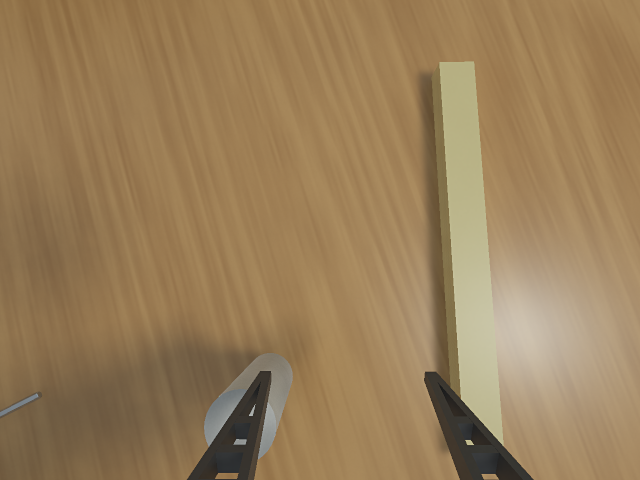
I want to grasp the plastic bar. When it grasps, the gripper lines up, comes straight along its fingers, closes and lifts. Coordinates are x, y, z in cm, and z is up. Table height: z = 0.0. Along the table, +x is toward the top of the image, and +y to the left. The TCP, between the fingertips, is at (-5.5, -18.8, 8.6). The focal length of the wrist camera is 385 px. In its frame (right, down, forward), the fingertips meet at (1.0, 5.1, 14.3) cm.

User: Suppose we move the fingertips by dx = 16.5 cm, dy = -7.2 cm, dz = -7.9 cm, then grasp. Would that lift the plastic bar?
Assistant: Yes

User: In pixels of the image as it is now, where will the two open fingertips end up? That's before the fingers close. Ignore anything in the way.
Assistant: (405, 77) and (495, 76)

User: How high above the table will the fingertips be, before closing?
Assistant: 0.7 cm
